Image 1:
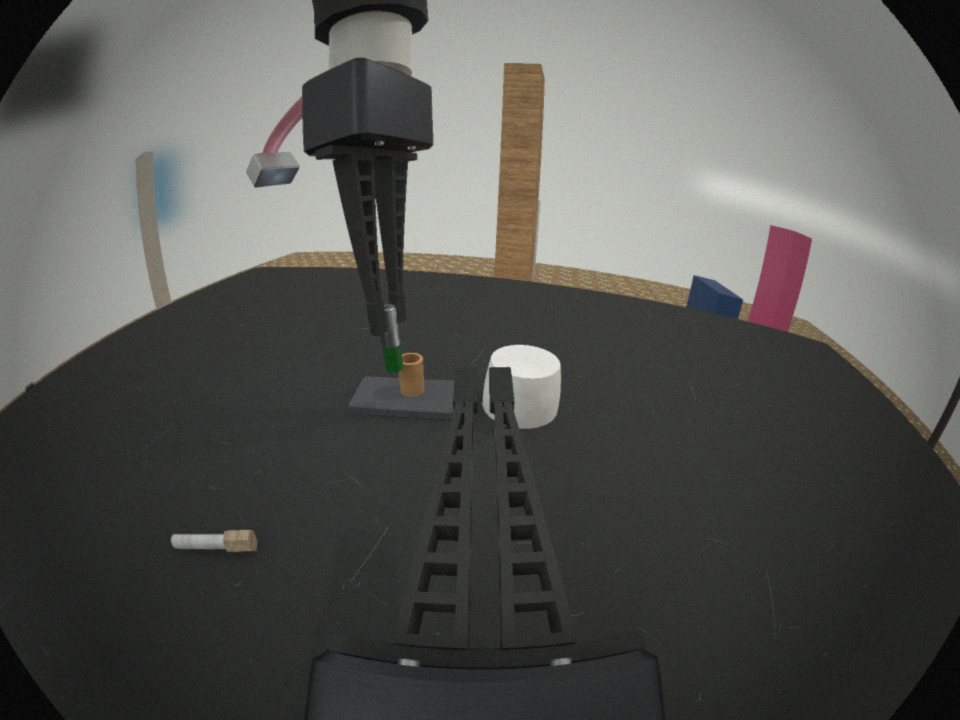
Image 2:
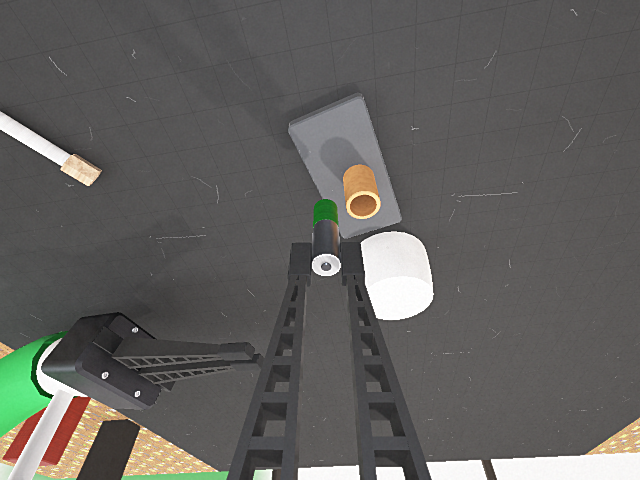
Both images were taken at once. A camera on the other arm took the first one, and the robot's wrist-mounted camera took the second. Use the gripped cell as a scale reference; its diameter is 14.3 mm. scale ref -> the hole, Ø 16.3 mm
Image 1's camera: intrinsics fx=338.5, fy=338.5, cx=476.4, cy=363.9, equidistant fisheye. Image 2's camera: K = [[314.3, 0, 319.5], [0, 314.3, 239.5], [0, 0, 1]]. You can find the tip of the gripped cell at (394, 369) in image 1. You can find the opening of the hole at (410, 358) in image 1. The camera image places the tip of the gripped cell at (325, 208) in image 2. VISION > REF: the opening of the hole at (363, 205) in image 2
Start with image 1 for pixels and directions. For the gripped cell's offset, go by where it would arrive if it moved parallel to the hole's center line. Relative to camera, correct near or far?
Far

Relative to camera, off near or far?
Near

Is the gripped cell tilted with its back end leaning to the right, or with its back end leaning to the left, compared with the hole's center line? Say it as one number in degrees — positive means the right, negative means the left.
-4

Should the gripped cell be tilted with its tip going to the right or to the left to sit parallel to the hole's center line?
Left

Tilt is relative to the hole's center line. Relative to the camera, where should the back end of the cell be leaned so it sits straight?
Toward the camera
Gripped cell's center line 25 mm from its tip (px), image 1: (390, 339)
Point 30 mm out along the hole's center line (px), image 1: (408, 324)
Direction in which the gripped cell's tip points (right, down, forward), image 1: [0.03, 0.88, 0.47]
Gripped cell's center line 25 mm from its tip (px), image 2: (325, 234)
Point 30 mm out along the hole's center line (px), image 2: (368, 239)
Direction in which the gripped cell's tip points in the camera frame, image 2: [0.01, -0.63, 0.78]
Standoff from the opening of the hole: 0.17 cm
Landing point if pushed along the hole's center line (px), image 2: (325, 207)
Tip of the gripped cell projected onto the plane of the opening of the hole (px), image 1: (394, 370)

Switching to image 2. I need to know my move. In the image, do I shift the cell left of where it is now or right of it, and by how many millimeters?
Right of it, 22.8 mm

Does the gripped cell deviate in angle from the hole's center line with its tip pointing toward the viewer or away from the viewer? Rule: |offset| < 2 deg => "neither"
Away

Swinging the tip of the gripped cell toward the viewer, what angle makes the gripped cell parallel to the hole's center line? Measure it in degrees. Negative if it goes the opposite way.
4
